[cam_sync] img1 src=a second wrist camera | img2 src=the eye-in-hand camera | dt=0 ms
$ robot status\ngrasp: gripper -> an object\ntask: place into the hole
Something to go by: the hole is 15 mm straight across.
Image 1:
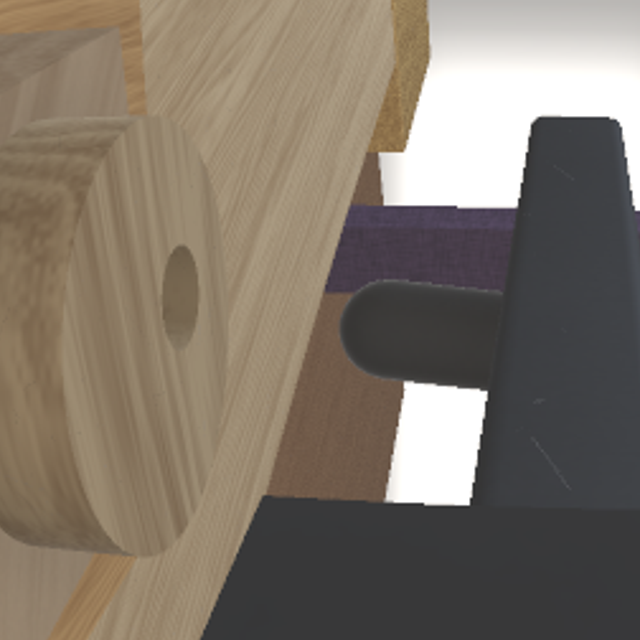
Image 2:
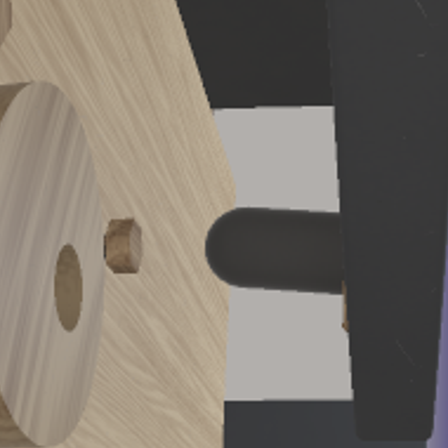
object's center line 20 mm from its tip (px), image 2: (331,253)
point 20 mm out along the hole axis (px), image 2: (182,284)

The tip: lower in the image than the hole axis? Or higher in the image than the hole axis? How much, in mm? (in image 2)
higher, 6.2 mm

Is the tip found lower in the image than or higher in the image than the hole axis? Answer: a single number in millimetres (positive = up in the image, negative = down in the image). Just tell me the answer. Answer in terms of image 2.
6.2
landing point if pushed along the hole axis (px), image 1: (158,318)
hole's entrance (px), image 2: (68,287)
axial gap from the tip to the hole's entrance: 25.3 mm
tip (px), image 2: (206,245)
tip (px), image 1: (340,323)
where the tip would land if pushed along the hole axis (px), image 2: (55,251)
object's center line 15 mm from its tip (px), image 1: (456,337)

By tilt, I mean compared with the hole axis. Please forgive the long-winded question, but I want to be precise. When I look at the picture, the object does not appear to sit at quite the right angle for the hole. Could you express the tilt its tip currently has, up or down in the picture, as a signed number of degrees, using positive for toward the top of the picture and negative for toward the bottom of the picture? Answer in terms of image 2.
+5°
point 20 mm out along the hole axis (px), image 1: (316,300)
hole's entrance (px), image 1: (181,297)

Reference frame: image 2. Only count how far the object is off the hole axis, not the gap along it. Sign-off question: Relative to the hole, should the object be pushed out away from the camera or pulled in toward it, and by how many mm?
Out away from the camera, 6.5 mm

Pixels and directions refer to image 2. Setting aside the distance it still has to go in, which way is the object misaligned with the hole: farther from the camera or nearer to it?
Nearer
